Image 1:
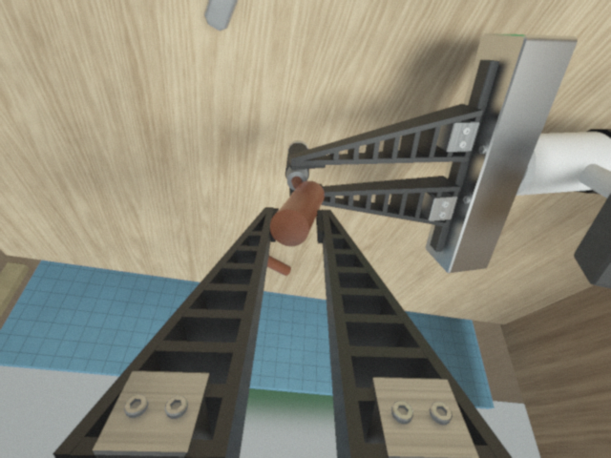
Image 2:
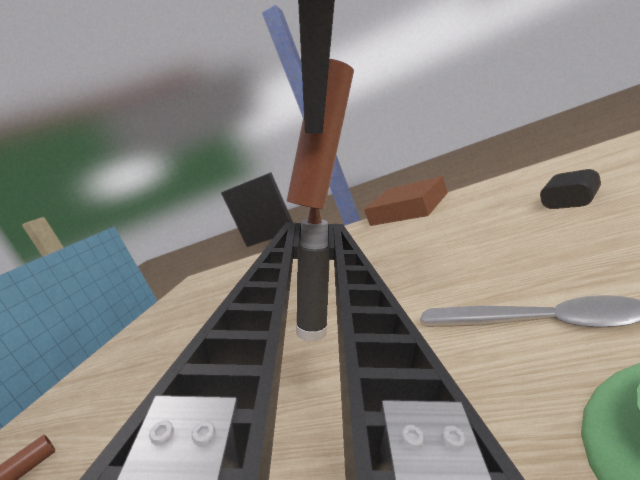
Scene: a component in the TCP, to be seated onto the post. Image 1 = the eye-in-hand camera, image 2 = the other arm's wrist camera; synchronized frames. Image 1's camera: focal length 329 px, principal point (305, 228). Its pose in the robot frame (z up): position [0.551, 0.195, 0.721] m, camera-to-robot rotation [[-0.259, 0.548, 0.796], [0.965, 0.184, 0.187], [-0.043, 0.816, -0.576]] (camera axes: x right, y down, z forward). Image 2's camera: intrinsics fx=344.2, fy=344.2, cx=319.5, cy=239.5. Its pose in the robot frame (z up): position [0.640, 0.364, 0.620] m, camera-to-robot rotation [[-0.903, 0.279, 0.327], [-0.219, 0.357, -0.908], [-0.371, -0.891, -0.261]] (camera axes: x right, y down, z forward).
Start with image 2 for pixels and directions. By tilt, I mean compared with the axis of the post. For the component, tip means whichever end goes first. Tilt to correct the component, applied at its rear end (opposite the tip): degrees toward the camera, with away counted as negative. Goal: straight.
10°
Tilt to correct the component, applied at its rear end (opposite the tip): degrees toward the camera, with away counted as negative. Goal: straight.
10°
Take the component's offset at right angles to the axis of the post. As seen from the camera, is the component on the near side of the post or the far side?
near
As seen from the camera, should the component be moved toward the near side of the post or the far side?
far
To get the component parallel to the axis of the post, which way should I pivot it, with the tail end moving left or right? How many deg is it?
11 degrees left
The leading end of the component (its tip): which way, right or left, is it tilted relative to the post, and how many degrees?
Left, 11°
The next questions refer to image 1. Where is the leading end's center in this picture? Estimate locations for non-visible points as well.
(310, 194)
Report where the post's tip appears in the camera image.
(296, 186)
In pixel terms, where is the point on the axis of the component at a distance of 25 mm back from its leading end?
(302, 207)
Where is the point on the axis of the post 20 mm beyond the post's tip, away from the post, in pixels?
(295, 201)
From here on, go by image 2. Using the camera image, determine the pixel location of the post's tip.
(315, 206)
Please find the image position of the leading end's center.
(305, 205)
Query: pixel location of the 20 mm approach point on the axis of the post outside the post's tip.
(316, 160)
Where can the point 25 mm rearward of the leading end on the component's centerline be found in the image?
(317, 145)
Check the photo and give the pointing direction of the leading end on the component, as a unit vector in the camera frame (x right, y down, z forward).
[-0.21, 0.97, 0.14]
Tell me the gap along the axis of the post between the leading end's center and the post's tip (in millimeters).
2.1
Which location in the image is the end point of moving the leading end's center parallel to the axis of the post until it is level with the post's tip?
(305, 210)
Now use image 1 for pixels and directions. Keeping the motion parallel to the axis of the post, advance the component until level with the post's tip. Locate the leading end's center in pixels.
(309, 193)
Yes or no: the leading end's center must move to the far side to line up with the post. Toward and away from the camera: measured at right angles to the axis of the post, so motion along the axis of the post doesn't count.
no
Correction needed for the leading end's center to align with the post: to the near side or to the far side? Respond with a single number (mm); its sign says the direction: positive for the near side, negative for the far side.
4.2
